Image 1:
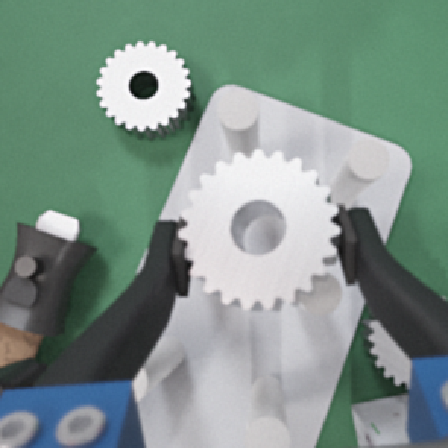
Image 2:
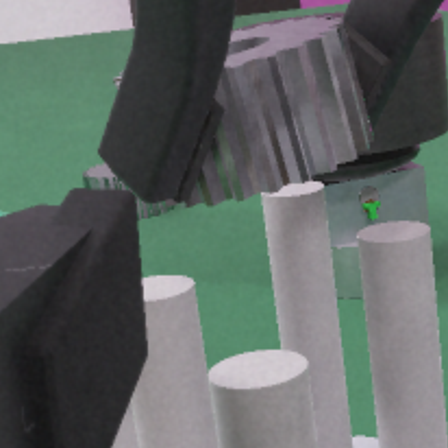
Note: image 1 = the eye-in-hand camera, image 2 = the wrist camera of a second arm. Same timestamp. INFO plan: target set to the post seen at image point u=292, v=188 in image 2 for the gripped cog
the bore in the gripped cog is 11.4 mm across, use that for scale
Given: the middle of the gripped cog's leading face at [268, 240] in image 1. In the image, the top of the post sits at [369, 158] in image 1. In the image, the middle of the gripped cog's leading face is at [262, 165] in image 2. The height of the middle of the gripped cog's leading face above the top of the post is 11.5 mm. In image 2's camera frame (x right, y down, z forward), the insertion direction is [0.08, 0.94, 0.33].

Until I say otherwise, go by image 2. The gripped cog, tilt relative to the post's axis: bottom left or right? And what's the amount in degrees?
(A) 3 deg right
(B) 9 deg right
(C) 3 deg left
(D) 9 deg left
B
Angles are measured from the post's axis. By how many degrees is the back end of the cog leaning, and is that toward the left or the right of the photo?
9°, toward the left.
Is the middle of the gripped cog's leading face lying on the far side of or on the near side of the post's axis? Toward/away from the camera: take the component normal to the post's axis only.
Near side
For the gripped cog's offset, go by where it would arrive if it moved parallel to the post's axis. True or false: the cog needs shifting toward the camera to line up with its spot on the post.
False
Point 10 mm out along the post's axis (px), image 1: [376, 149]
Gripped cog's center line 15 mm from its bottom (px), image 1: [259, 228]
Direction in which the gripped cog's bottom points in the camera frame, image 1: [0.11, 0.26, 0.96]
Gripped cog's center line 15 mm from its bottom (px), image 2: [232, 59]
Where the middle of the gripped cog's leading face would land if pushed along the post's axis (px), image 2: [273, 245]
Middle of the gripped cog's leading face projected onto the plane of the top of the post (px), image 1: [268, 244]
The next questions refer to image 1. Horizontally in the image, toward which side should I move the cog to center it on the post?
The right.
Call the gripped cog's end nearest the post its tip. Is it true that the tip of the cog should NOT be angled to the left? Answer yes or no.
no
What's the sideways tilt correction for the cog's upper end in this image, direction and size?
Right, 7°
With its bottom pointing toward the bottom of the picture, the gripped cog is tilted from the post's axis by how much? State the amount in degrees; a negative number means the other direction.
5
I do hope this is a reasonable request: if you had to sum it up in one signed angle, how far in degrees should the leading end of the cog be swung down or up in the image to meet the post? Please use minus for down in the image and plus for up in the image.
+5°
